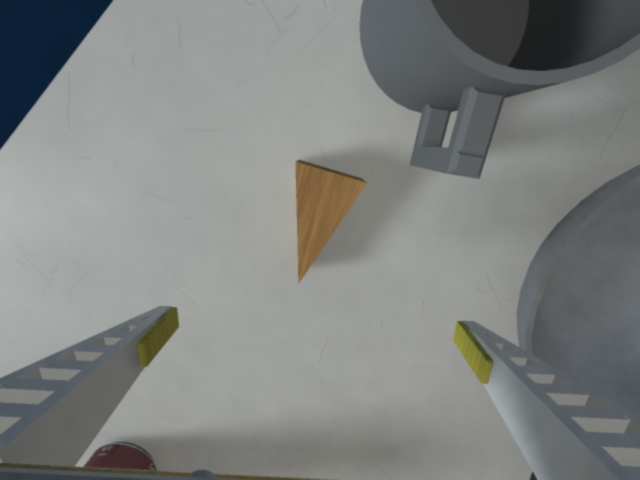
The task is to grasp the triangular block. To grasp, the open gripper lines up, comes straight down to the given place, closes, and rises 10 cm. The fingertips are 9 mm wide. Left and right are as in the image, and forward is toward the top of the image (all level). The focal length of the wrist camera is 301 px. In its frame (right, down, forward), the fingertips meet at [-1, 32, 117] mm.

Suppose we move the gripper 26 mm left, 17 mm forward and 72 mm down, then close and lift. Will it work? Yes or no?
Yes
